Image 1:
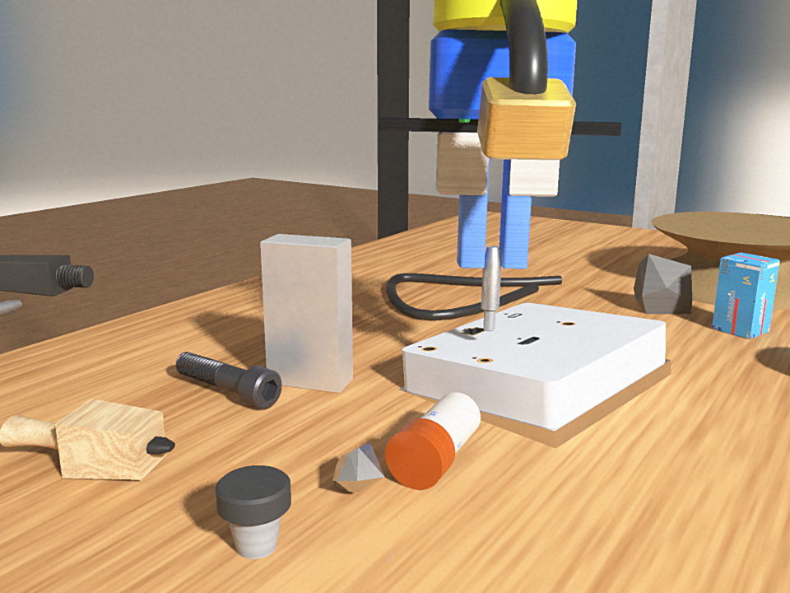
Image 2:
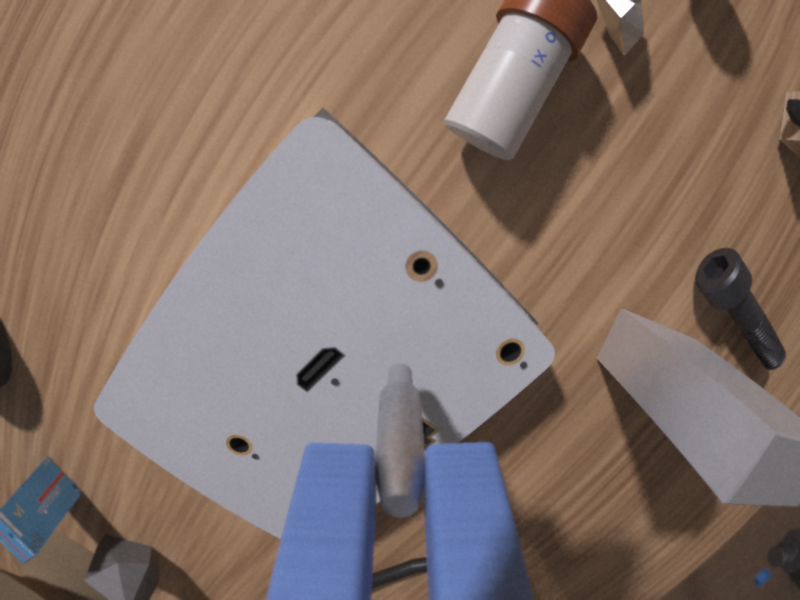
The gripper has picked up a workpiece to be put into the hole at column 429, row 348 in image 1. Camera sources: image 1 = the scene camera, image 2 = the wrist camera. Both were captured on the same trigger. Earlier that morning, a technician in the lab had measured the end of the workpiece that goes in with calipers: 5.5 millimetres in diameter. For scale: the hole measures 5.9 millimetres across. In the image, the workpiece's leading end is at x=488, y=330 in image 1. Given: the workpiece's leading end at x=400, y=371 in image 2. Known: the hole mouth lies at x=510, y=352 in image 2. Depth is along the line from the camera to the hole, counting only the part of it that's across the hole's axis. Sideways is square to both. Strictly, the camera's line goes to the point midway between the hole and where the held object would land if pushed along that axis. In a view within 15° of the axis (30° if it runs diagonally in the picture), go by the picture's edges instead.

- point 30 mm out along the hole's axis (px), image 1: x=425, y=288
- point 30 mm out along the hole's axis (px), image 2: x=554, y=423
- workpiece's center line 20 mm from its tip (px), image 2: x=400, y=425
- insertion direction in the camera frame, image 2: [-0.08, -0.37, 0.92]
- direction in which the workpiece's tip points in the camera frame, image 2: [0.00, -0.37, 0.93]
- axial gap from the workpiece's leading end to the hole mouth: 7.4 mm
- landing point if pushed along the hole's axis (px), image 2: x=397, y=356
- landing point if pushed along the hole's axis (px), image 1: x=489, y=345
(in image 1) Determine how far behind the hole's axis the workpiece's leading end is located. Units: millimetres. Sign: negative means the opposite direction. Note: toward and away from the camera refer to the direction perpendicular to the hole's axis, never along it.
2.3
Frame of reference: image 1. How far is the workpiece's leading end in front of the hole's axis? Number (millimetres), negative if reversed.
-2.3
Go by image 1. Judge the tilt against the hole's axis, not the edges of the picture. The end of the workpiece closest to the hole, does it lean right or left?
It leans left.
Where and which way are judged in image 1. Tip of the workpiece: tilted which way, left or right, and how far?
5° to the left
